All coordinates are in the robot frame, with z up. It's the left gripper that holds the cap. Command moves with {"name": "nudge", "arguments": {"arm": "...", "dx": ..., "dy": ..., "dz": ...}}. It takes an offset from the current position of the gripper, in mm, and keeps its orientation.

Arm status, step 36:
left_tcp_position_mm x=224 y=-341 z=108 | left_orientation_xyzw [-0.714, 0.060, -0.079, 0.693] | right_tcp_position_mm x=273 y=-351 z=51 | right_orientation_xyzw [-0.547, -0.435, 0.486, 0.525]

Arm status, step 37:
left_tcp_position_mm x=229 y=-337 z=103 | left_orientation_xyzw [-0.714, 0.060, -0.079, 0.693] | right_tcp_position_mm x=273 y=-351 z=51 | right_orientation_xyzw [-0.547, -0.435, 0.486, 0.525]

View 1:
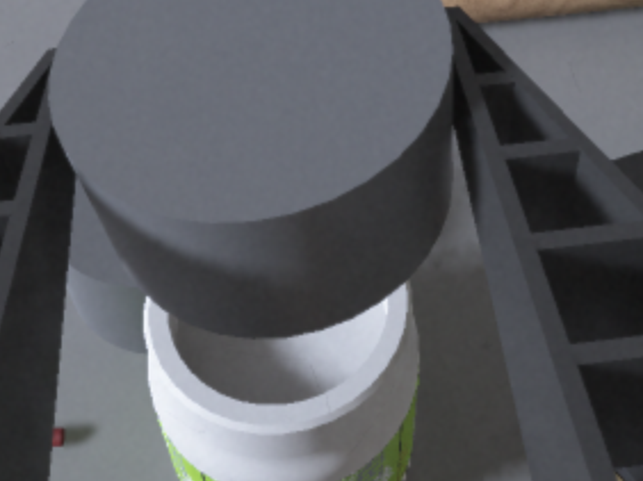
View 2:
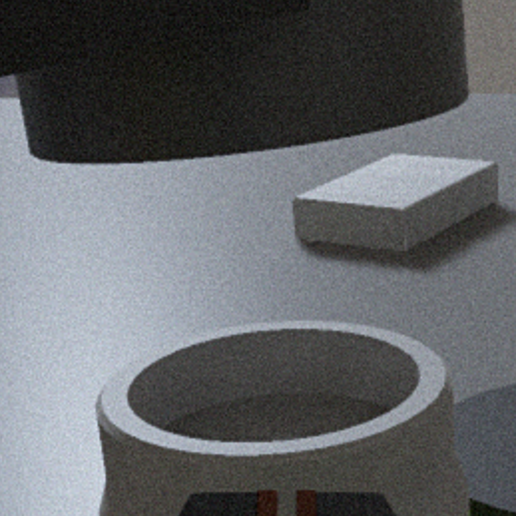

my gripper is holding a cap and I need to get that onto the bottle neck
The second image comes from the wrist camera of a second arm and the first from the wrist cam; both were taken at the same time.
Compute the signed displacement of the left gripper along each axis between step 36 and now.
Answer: x=5 y=4 z=-5
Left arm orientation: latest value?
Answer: [-0.714, 0.060, -0.079, 0.693]
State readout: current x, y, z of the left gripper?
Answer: x=229 y=-337 z=103
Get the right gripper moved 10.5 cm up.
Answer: {"name": "nudge", "arguments": {"arm": "right", "dx": 0, "dy": 0, "dz": 105}}
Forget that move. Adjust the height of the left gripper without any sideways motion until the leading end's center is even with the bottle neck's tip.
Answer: {"name": "nudge", "arguments": {"arm": "left", "dx": 0, "dy": 0, "dz": -36}}
